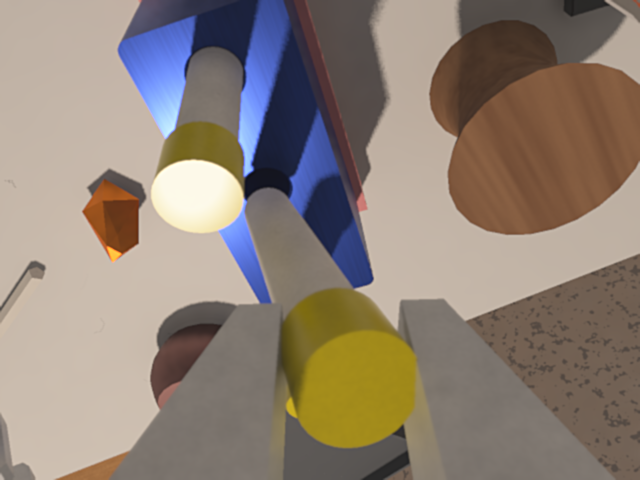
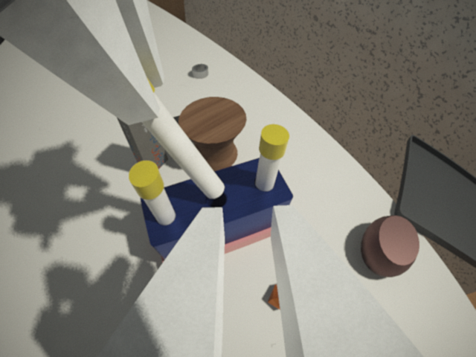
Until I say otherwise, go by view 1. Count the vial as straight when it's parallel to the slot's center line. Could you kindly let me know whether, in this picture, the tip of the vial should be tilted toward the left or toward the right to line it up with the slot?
The tip should be tilted toward the right.
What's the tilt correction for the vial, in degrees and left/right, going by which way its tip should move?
7° right
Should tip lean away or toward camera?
toward
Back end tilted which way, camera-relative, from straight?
Toward the camera.
